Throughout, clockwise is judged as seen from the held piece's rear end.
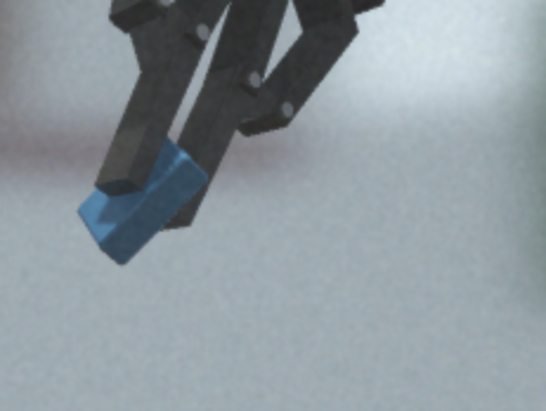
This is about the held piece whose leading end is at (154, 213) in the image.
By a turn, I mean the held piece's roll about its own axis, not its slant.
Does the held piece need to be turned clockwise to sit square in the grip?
Yes
